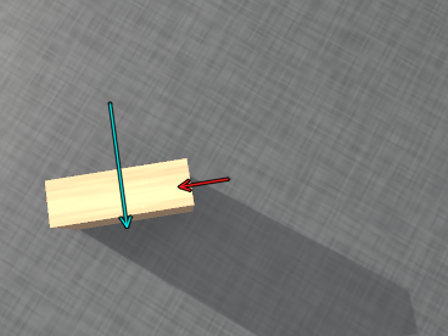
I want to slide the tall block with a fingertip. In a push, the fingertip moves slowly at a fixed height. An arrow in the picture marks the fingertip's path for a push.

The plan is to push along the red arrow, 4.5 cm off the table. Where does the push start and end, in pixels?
From [228, 179] to [179, 186]

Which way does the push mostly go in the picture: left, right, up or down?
left

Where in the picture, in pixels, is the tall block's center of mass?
[126, 197]

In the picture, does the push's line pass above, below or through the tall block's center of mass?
Through it

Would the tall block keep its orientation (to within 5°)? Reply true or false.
true
